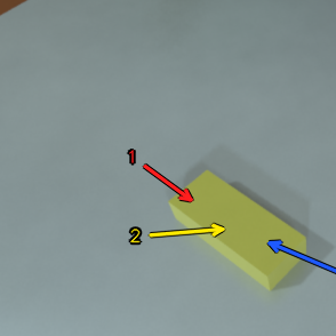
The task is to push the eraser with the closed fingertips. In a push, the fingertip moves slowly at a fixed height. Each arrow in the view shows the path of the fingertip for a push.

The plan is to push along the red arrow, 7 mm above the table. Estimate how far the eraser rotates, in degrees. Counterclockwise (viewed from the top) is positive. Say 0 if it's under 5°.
0
